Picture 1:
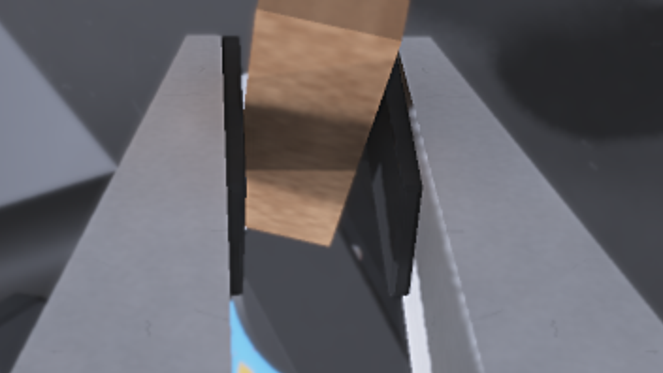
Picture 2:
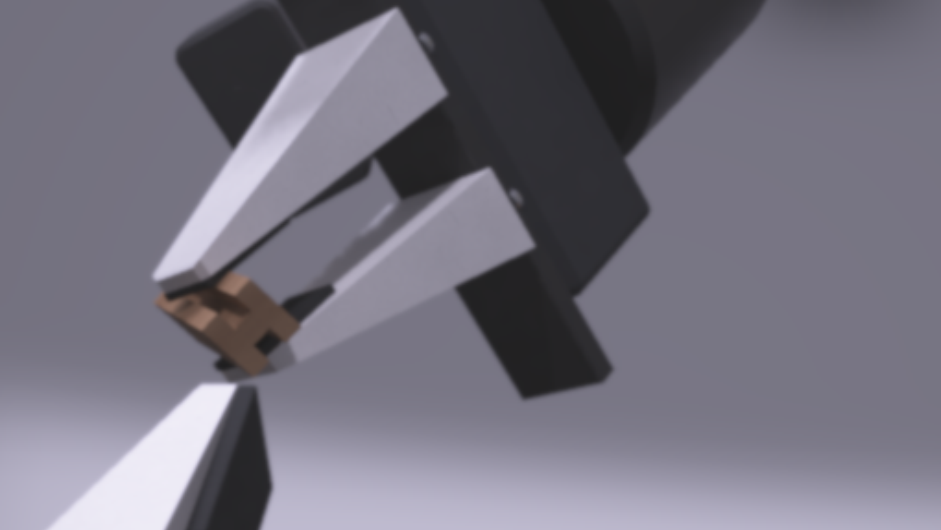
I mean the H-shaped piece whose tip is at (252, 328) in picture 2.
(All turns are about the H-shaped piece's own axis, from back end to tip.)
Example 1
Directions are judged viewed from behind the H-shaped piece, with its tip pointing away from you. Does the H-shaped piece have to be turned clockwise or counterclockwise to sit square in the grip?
Counterclockwise

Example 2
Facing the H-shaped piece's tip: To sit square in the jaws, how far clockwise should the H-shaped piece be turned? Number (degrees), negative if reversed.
+13

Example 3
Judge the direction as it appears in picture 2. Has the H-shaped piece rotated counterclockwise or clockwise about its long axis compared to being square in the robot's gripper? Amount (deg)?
13° counterclockwise

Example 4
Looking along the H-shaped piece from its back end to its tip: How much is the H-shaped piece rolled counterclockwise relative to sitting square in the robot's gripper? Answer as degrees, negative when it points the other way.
-13
